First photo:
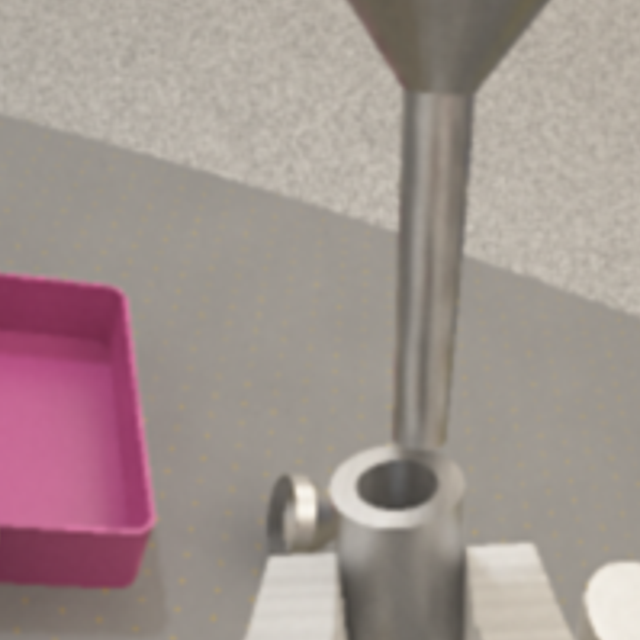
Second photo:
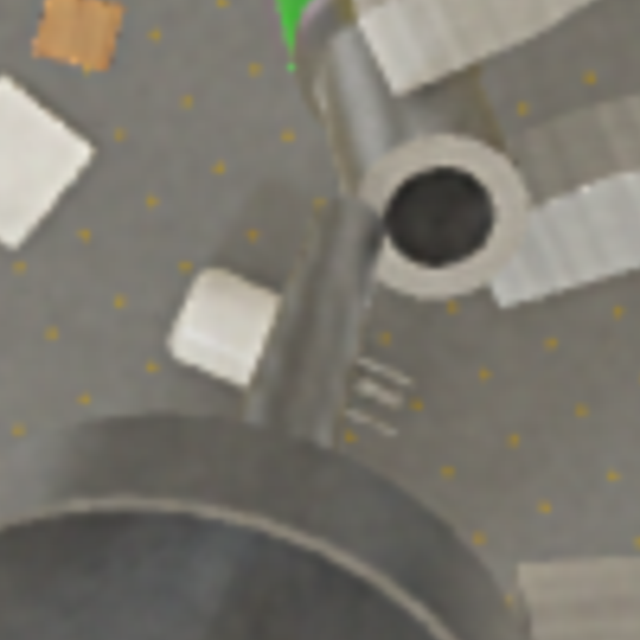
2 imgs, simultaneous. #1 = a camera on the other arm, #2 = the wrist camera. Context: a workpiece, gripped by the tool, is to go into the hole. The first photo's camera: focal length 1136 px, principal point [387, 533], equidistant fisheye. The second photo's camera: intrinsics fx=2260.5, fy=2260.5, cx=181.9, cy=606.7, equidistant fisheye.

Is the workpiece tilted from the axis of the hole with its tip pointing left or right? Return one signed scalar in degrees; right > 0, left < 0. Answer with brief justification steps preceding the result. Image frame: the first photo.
Tip at [419, 439]
50 mm back along its center line: [440, 71]
If it were straight, that would be at [403, 88]
The difference has a component of 40.7 px right
At about 8.41 px/mm, that's 40.7 / 8.41 = 4.8 mm
Its back end leans asin(4.8 / 50) = 6° that way, so its tip points left
Answer: -6

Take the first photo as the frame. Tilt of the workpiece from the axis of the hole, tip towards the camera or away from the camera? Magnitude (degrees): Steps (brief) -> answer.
If it were straight, the workpiece would be seen about 54° from end-on
It's seen about 67° from end-on
Its back end leans 67 - 54 = 13° away from the camera, so its tip points towards the camera
Answer: Towards, 13°

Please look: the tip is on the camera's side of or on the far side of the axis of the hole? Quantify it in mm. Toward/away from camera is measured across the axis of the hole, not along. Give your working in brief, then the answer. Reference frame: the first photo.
The first photo: tip at [419, 439], hole at [396, 484]
The second photo: tip at [348, 230], hole at [439, 217]
Let g be the gap along the axis, d the offset away from the first photo's camera, and s the offset to the right in the first photo
s ≈ 3.3 mm
In the first photo it looks 6.1 mm out along the axis: 0.79 g + 0.62 d - 0.01 s = 6.1
In the second photo it looks -8.9 mm across the axis (right is positive): -0.99 d - 0.13 s = -8.9
Solving: g = 1.0 mm, d = 8.6 mm
Answer: Far side, 8.6 mm
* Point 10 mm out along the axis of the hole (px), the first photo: [393, 422]
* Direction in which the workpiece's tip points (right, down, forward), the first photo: [-0.04, 0.88, 0.47]
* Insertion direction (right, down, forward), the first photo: [0.05, 0.76, 0.65]
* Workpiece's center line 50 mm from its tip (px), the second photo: [263, 506]
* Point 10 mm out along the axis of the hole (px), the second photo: [454, 263]
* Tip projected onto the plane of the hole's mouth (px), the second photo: [347, 226]
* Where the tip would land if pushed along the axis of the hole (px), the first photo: [419, 445]
